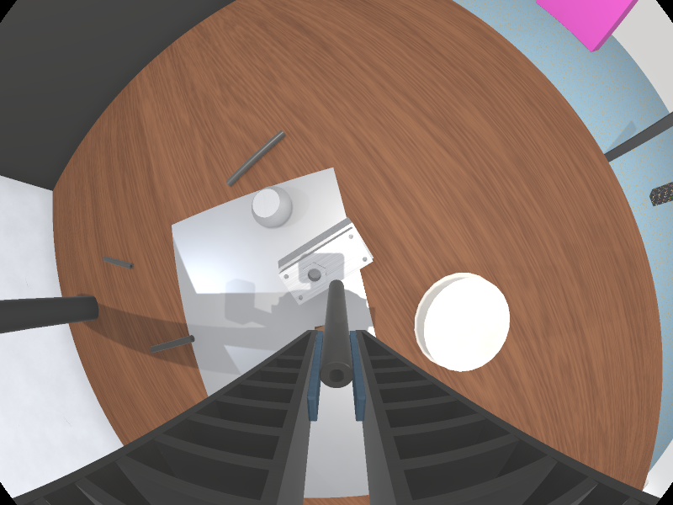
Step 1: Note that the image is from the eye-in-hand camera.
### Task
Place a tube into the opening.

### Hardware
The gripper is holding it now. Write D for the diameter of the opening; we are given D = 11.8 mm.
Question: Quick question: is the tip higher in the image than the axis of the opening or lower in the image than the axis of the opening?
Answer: Higher
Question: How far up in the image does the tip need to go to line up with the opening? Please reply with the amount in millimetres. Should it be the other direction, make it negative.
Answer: -13.6
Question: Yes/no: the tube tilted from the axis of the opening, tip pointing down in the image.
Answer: Yes
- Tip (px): (336, 286)
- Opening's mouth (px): (314, 275)
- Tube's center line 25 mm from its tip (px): (336, 300)
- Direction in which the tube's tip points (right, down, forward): [0.00, -0.13, 0.99]
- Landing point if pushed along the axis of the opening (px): (334, 260)
